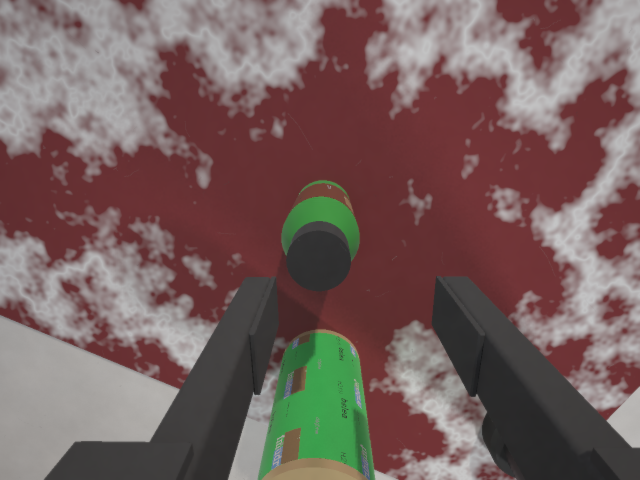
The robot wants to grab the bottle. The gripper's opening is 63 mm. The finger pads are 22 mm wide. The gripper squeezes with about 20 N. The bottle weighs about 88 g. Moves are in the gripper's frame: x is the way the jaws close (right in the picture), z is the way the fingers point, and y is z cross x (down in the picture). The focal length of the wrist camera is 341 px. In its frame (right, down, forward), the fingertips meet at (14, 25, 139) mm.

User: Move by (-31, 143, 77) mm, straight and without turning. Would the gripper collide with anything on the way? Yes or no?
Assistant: Yes

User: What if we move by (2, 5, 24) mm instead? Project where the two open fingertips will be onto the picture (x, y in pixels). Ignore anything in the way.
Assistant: (290, 286) and (422, 285)

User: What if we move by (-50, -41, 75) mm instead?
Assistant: (207, 178) and (314, 177)

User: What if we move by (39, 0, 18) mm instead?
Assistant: (368, 281) and (508, 281)

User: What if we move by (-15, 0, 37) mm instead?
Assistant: (258, 266) and (382, 266)

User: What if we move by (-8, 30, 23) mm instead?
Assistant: (271, 332) and (398, 332)

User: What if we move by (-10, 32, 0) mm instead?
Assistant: (258, 366) and (403, 367)

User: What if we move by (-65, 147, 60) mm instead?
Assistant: (208, 446) and (297, 447)

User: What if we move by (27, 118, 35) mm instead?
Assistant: (340, 449) and (445, 451)
